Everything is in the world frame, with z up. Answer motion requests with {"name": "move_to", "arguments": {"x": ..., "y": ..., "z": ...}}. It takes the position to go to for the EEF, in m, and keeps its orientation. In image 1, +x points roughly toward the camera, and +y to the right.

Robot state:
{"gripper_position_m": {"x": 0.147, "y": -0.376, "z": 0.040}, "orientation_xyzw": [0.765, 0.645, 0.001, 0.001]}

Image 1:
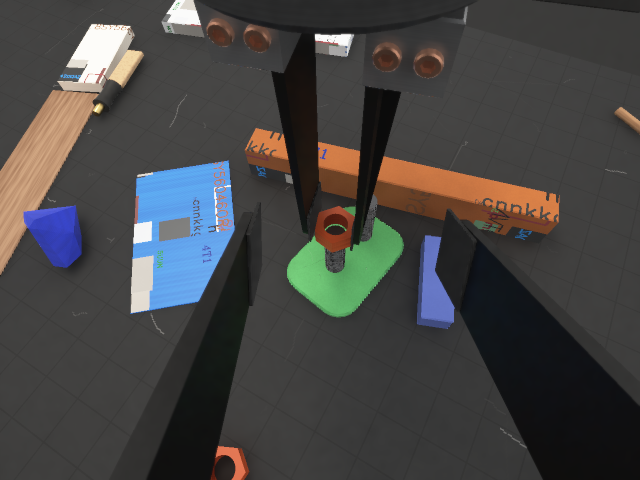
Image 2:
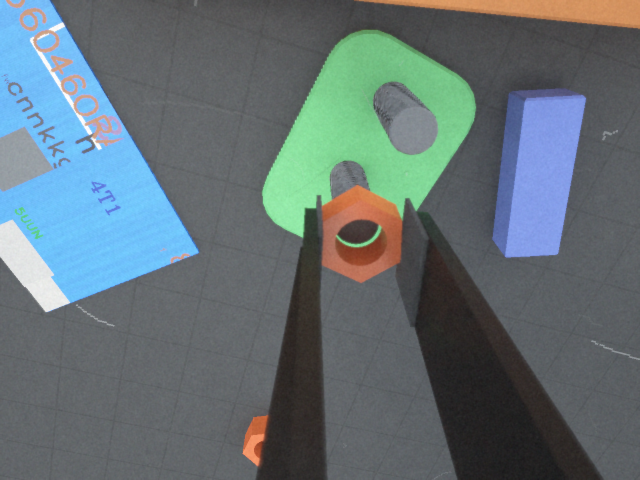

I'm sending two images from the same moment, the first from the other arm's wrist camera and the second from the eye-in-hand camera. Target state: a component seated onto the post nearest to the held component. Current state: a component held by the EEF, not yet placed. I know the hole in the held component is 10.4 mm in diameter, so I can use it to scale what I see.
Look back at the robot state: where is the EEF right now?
{"x": 0.147, "y": -0.376, "z": 0.040}
